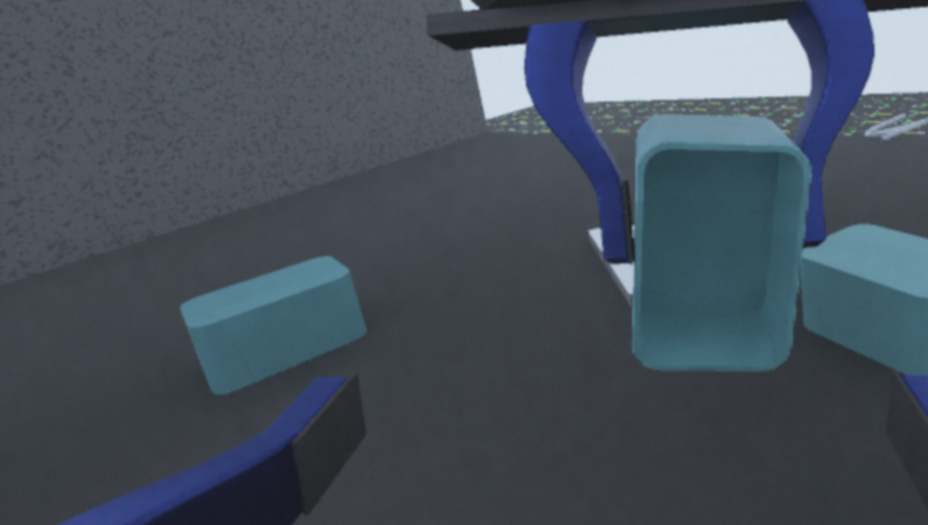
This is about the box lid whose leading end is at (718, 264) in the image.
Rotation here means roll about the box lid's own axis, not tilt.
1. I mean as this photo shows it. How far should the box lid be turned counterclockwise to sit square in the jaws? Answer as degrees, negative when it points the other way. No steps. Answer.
+7
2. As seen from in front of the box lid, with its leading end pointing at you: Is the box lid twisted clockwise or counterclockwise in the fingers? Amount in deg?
Clockwise, 7°
